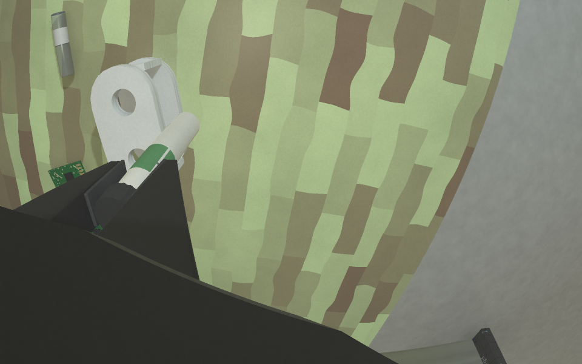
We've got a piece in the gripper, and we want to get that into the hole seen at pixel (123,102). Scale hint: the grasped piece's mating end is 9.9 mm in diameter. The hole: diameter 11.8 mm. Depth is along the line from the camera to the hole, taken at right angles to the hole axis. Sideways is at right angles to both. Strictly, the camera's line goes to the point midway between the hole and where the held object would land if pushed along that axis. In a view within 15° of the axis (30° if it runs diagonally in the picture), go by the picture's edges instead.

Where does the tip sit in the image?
x=187, y=123
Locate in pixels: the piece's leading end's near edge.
x=196, y=117
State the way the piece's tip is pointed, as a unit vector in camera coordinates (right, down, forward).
[0.03, -0.53, 0.85]
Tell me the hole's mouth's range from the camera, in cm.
13.5 cm
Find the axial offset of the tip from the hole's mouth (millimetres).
8 mm
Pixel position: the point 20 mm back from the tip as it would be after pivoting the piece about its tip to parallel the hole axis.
x=169, y=143
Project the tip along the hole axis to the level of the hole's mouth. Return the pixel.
x=193, y=117
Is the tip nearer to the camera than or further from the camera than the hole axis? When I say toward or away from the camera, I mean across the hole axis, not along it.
Nearer
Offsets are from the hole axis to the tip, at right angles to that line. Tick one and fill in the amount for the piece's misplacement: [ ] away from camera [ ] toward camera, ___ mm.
Toward camera, 23 mm
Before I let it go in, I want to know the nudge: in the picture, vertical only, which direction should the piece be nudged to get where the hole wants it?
Up
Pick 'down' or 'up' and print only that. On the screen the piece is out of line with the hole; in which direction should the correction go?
up
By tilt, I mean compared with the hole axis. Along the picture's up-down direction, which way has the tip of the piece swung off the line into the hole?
Upward
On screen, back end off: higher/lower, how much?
Lower, 3°
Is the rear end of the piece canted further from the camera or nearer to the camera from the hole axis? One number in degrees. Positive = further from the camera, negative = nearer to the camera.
4
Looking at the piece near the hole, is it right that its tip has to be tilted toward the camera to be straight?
No
